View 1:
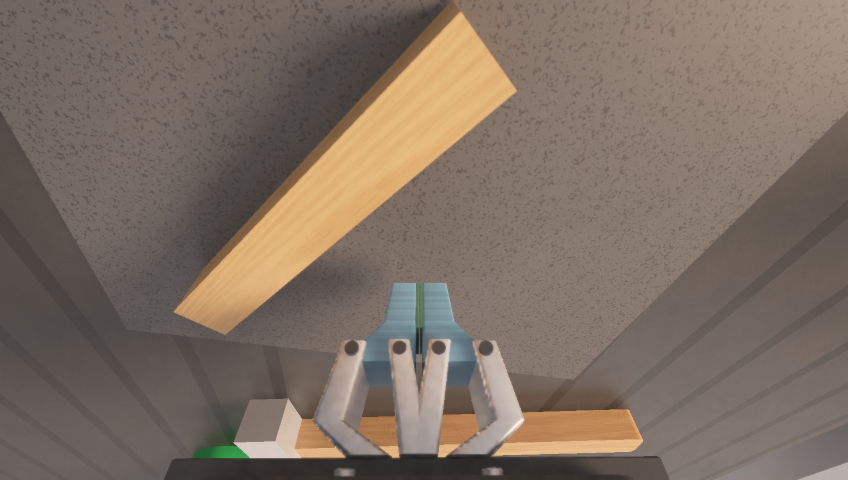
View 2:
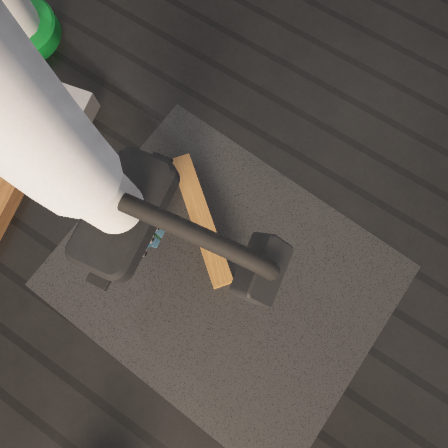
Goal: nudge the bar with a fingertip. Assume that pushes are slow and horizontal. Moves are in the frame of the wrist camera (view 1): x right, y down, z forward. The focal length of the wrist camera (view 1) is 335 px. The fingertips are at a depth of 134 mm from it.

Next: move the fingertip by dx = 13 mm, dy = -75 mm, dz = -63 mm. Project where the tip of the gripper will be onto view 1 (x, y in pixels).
(478, 0)

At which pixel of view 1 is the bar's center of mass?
(312, 206)

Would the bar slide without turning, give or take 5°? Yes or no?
No
